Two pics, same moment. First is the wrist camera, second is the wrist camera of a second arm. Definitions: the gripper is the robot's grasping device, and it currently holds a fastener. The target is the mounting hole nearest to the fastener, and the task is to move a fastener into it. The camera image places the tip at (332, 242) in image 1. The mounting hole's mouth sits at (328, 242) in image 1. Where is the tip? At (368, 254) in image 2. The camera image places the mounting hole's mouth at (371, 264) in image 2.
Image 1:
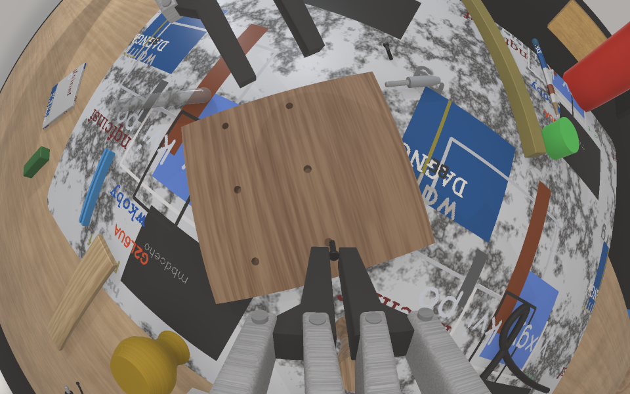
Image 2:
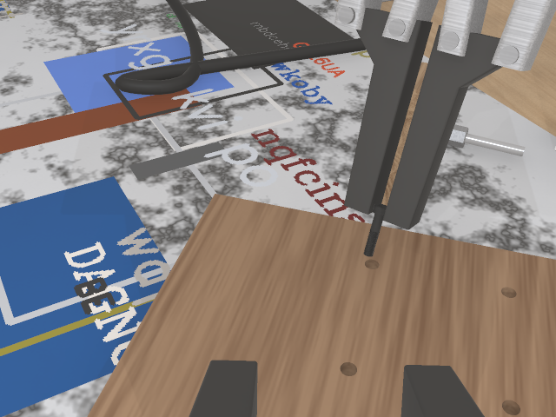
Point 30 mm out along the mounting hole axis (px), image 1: (330, 245)
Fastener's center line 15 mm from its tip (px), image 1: (333, 255)
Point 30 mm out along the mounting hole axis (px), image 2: (385, 185)
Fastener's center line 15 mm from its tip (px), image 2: (381, 209)
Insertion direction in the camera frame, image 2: [-0.03, 0.78, 0.63]
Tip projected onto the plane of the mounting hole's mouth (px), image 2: (366, 262)
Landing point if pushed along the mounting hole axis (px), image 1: (331, 242)
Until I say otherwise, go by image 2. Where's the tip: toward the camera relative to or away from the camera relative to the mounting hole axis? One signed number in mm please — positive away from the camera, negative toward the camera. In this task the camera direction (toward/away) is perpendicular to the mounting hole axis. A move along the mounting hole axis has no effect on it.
0.5
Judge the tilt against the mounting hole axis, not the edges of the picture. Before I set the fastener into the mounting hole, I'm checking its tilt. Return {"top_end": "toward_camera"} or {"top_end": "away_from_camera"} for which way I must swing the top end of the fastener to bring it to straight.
{"top_end": "toward_camera"}
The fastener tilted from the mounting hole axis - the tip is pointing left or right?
Left
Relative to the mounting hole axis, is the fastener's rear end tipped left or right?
Right
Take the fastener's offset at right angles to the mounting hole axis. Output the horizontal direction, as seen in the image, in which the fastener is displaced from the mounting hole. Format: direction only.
left
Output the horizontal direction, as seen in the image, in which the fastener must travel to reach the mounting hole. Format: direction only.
right
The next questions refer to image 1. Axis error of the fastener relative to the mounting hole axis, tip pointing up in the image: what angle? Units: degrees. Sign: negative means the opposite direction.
21
